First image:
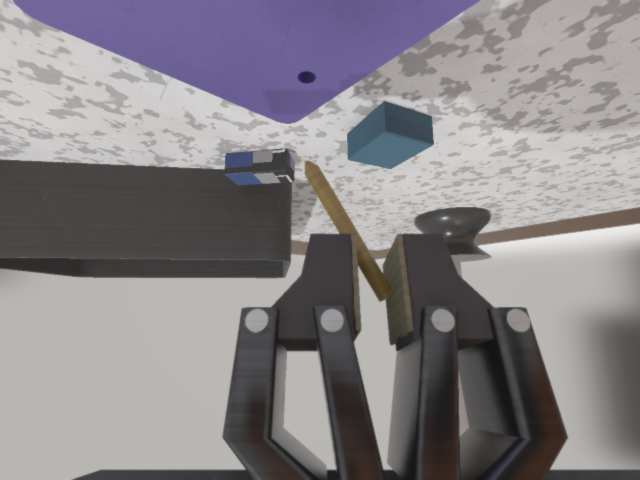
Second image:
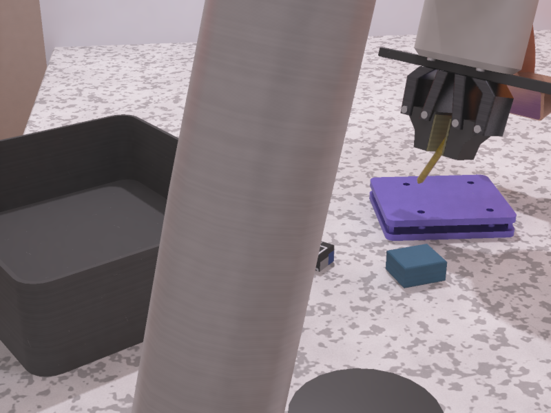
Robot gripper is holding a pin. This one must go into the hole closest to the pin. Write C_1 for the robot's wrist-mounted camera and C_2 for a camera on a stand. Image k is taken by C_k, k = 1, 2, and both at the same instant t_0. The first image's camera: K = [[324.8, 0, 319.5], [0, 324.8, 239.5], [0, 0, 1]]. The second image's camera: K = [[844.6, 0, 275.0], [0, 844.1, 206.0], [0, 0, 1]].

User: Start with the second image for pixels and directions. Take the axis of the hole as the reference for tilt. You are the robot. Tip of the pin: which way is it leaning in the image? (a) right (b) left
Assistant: b

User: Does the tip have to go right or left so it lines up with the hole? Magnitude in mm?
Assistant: 3 mm right

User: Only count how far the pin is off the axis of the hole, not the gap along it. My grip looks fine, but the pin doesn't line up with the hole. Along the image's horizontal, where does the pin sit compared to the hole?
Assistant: To the left of it.

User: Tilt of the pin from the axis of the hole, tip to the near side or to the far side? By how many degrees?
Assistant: 17.6° to the far side

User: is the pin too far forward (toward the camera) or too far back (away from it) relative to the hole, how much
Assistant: too far forward, 4 mm

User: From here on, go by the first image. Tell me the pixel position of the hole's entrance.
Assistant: (306, 77)

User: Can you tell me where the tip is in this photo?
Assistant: (306, 161)

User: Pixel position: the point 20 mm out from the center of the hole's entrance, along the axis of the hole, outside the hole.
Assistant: (306, 145)

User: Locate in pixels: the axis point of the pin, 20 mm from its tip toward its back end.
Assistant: (343, 223)

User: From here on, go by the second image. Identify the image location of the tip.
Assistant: (418, 183)

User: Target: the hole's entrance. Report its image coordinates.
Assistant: (421, 211)

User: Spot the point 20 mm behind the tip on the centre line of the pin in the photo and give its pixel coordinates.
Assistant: (433, 161)

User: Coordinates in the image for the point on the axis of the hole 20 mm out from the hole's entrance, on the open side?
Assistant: (423, 183)

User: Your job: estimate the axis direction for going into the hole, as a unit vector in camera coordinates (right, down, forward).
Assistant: [0.00, 0.91, 0.42]

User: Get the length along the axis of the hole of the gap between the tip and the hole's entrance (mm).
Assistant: 22

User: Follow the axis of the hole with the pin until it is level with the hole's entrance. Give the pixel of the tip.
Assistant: (415, 214)

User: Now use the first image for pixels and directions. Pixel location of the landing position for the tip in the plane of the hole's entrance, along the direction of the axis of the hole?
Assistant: (306, 90)

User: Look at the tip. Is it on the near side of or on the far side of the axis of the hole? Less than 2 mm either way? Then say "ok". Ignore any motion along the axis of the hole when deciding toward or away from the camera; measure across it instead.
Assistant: far side
